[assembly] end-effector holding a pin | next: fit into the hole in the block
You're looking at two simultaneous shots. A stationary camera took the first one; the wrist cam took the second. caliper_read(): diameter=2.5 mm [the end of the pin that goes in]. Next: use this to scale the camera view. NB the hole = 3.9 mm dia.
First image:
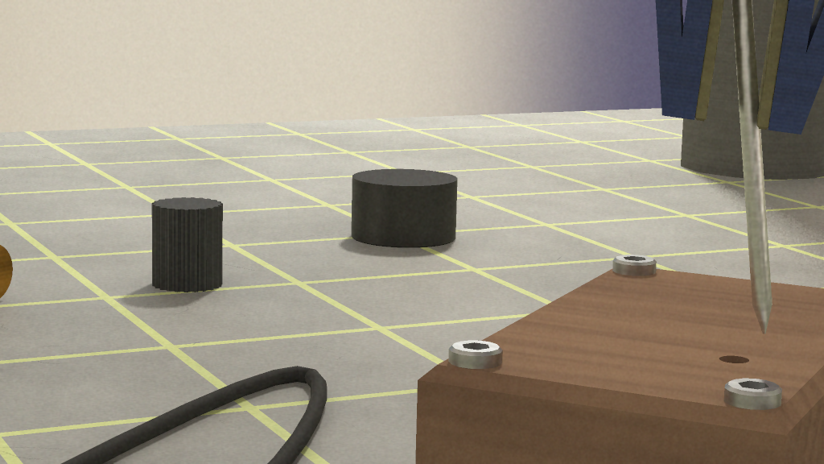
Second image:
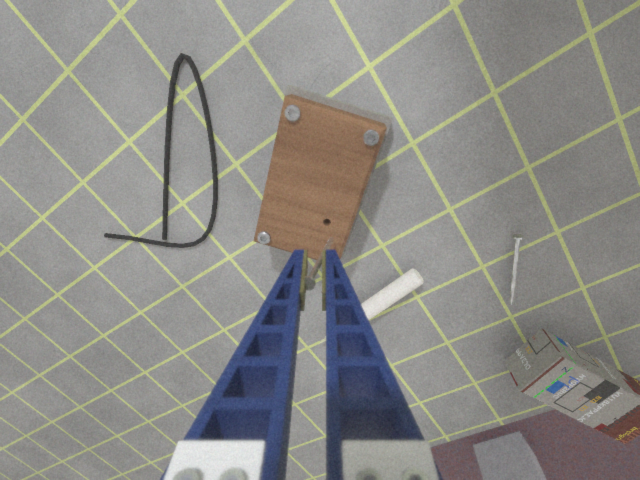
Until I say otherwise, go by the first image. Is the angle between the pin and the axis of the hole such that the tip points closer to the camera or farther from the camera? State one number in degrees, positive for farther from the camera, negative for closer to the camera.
-4

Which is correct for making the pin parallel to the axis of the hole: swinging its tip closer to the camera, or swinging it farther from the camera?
farther

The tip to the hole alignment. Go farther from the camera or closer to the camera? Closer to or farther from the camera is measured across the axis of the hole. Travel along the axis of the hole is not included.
farther

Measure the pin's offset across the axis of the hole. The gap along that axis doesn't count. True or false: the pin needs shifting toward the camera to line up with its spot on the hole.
False

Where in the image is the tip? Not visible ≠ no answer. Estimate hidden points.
(764, 333)

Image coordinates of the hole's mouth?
(734, 359)

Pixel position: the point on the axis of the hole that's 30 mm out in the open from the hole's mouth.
(747, 129)

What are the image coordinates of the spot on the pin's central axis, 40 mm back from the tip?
(743, 14)

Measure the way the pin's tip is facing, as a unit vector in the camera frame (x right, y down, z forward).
[0.09, 0.99, 0.10]

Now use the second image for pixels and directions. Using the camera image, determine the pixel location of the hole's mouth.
(326, 222)

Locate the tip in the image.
(332, 237)

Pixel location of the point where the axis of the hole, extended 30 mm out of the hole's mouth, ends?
(320, 250)

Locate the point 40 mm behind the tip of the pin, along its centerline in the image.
(312, 274)

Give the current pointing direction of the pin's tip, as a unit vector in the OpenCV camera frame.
[0.21, -0.35, 0.91]

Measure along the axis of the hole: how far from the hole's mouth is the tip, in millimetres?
5.1 mm

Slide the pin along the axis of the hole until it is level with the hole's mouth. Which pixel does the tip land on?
(333, 232)

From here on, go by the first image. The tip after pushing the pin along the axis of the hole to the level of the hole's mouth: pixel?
(761, 372)

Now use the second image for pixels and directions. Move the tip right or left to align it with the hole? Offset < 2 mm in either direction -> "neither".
left

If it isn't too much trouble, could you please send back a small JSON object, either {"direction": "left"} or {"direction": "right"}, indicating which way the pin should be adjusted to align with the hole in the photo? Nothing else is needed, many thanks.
{"direction": "left"}
